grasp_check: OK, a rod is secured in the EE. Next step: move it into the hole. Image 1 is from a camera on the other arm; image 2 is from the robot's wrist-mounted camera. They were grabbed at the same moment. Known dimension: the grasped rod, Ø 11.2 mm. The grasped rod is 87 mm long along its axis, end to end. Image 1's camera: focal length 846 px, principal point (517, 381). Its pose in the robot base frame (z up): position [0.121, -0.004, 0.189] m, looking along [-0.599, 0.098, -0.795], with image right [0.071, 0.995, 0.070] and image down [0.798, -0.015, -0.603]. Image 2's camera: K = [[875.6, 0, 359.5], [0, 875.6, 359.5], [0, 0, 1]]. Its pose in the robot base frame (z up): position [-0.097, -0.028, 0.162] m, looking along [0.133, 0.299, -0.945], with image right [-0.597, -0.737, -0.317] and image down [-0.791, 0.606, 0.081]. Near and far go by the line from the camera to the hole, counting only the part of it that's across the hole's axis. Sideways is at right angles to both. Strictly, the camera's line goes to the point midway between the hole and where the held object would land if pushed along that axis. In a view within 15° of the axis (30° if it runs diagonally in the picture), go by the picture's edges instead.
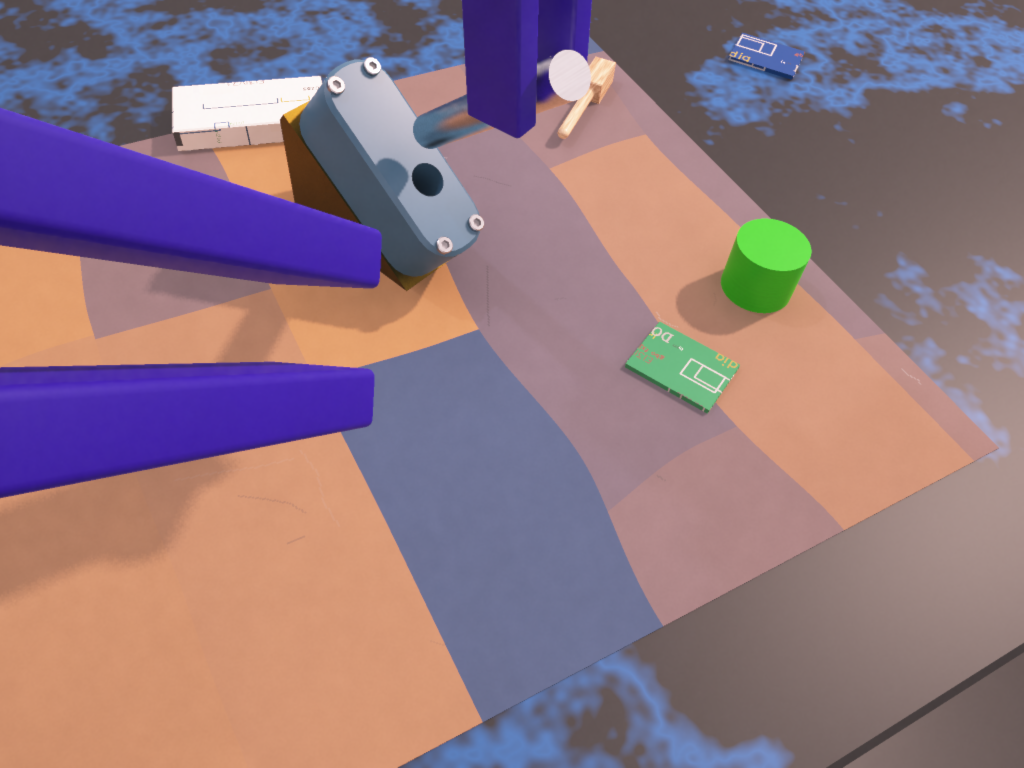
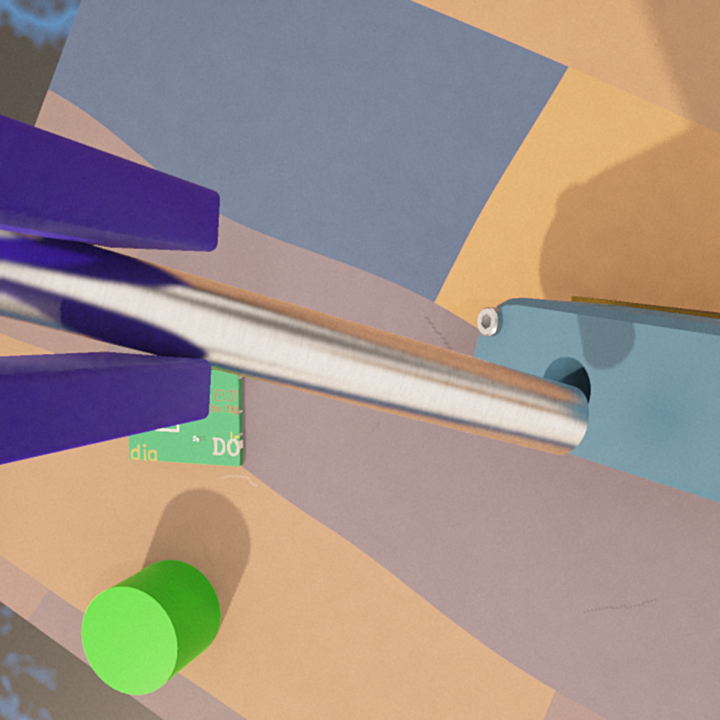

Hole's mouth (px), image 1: (427, 179)
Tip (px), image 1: (429, 131)
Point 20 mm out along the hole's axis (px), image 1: (454, 157)
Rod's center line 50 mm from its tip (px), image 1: (498, 103)
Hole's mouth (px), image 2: (565, 389)
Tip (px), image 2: (564, 420)
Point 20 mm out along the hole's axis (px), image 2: (481, 389)
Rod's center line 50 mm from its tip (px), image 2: (277, 342)
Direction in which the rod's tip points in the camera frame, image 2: [0.87, 0.24, 0.43]
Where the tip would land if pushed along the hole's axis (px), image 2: (615, 418)
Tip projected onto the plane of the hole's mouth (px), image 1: (413, 145)

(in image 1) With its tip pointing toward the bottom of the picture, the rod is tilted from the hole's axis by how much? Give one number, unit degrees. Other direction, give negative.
-8

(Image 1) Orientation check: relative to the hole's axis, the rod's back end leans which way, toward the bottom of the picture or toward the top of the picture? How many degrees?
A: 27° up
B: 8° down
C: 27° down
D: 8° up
B

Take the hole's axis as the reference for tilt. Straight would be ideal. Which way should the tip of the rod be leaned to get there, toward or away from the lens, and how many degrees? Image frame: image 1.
Toward the lens, 13°

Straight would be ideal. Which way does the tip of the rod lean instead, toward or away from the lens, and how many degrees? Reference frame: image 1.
Away from the lens, 13°

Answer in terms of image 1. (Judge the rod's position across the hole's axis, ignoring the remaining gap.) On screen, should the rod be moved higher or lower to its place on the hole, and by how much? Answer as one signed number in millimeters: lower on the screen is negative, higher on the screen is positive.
-11 mm
